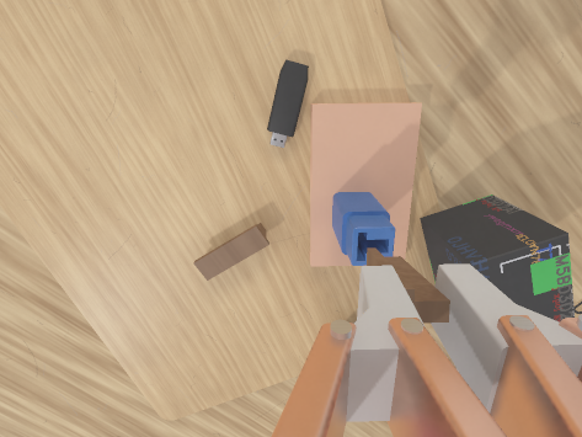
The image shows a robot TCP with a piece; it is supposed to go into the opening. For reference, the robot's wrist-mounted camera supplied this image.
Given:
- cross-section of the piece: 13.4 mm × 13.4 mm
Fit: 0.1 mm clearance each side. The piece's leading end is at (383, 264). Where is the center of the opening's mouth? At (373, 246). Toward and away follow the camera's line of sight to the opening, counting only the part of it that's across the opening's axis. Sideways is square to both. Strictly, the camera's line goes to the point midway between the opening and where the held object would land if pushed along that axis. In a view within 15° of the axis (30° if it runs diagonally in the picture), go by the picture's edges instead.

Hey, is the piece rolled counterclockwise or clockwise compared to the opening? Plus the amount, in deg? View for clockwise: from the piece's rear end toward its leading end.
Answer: 0°
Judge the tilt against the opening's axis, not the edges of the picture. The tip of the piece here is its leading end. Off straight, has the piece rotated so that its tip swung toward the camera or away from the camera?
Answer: Away from the camera
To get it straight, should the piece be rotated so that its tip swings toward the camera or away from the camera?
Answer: Toward the camera
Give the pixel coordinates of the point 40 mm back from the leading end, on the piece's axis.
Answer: (421, 307)
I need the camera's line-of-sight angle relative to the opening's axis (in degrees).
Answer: 29°
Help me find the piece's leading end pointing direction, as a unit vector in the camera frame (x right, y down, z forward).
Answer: [-0.02, -0.16, 0.99]
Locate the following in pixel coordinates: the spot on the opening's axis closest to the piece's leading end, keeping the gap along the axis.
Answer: (383, 264)
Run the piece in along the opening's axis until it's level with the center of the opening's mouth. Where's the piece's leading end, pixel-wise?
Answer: (373, 247)
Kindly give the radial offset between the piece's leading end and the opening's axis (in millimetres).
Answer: 0.0 mm
